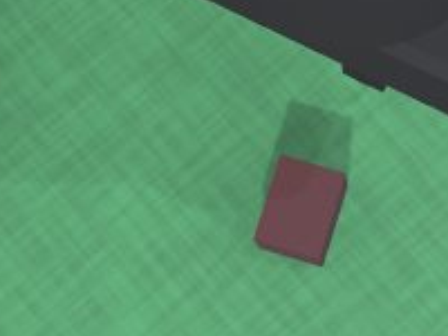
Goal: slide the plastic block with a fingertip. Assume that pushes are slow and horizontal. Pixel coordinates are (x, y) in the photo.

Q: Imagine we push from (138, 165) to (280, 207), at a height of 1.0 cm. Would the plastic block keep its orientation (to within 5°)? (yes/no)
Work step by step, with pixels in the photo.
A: In the photo, it goes mostly right.
The center of mass is at (302, 211).
The push's line passes through the center of mass.
Pushing right, through the center of mass, slides it with almost no turn.
Answer: yes
